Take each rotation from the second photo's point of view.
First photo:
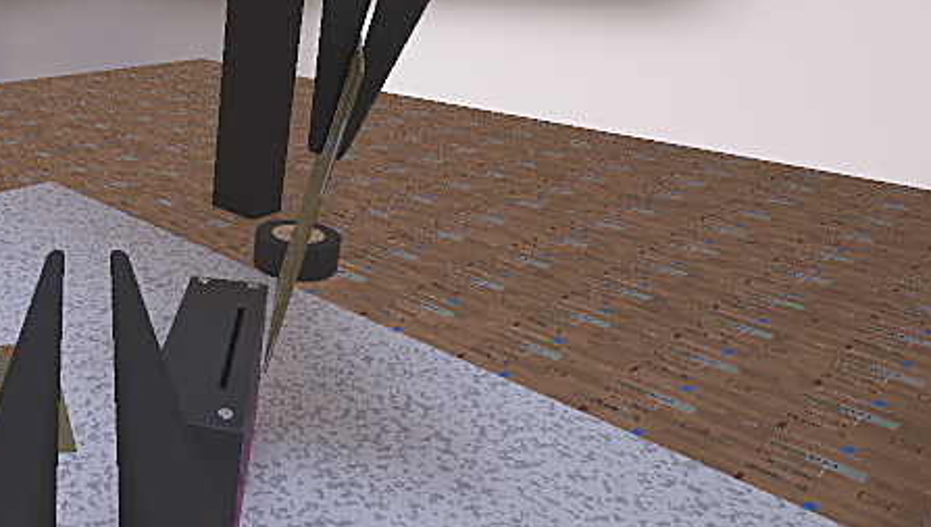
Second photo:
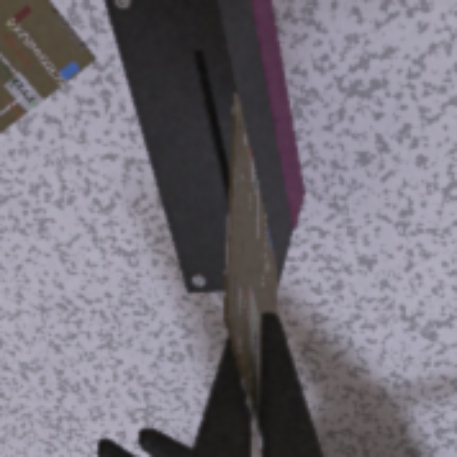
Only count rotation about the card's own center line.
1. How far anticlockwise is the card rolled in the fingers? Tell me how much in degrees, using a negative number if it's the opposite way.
+11.1
